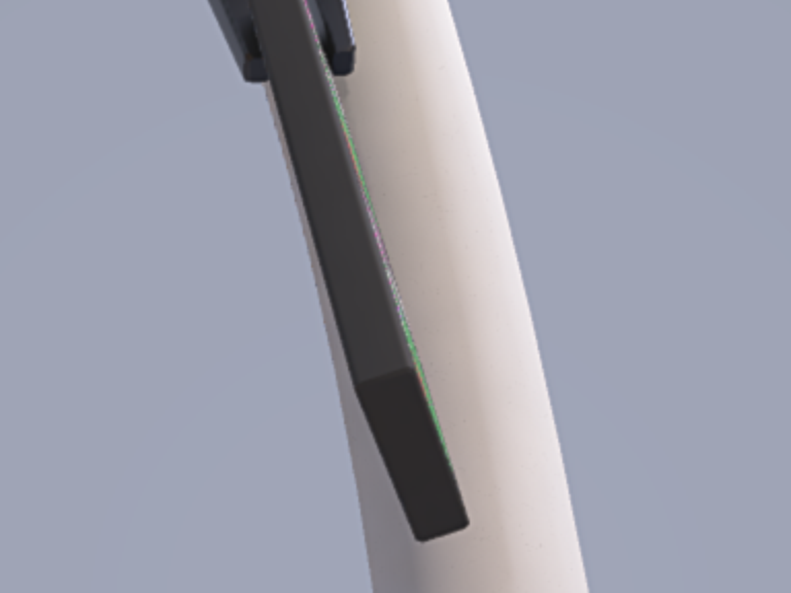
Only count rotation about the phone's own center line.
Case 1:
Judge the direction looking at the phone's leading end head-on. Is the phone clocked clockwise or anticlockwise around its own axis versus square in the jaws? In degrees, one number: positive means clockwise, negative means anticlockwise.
-19
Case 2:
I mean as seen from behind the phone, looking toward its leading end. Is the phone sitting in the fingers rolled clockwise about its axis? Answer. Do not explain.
Yes
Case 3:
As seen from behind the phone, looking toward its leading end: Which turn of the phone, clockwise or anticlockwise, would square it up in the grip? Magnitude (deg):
19° anticlockwise
